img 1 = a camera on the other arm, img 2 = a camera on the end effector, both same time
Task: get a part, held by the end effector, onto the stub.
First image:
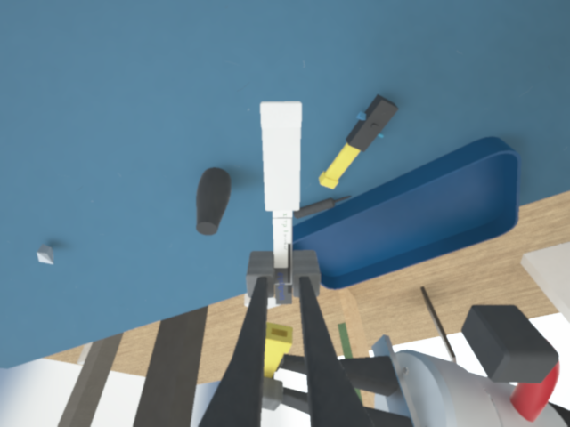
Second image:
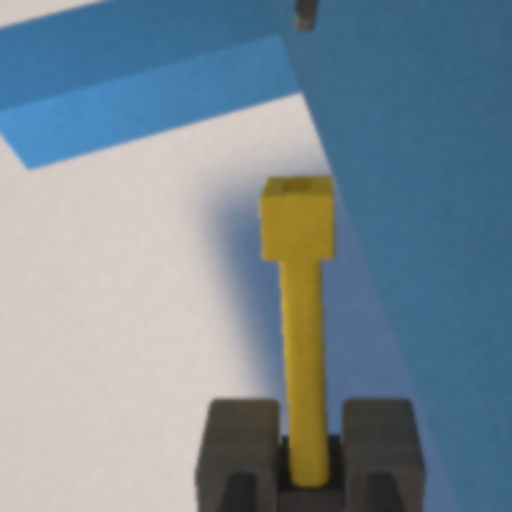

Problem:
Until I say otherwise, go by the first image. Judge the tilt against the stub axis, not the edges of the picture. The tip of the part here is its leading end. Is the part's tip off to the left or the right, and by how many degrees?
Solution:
The right, 15°

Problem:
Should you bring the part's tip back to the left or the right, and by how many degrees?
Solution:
The left, 15°

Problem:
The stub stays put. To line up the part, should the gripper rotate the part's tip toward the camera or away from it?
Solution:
Rotate the tip 10° away from the camera.

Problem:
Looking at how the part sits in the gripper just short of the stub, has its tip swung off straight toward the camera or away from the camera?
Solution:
Its tip has swung 10° toward the camera.

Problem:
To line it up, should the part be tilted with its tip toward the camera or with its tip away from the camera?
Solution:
Tilt it 10° with its tip away from the camera.

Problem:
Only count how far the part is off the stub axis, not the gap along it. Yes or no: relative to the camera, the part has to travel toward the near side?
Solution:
Yes

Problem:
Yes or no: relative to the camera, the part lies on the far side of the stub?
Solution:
Yes

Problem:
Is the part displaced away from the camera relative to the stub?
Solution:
Yes

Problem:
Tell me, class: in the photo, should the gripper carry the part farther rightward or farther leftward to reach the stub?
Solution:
It should carry it farther rightward.

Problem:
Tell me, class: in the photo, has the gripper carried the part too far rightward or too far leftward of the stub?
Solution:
It has carried it too far leftward.

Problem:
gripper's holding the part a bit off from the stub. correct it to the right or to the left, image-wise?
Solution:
to the right
